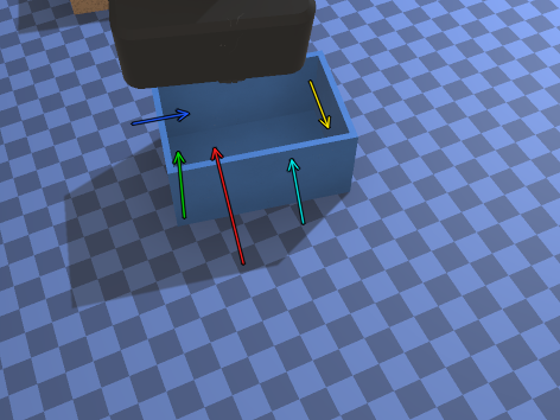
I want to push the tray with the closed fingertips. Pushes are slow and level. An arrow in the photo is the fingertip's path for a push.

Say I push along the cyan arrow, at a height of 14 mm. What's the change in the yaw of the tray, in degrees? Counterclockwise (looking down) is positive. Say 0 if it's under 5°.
17
